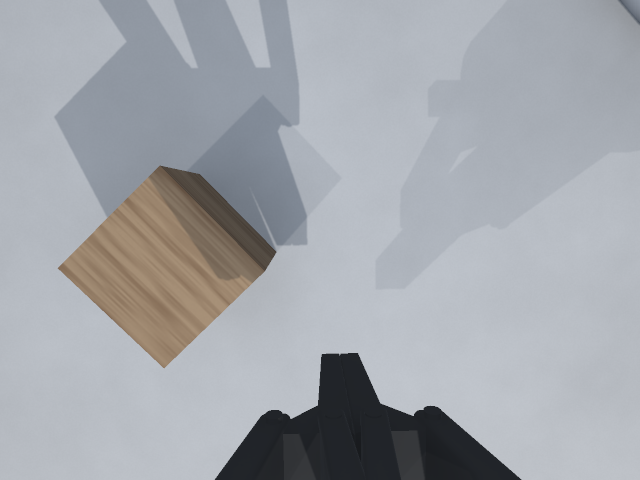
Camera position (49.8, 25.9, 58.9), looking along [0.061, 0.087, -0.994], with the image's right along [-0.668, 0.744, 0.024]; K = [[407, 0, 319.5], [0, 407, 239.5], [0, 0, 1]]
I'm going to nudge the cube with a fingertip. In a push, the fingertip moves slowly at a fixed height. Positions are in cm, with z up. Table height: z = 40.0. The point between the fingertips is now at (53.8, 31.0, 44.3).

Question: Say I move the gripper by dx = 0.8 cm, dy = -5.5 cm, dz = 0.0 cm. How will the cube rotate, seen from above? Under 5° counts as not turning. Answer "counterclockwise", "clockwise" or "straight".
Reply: straight
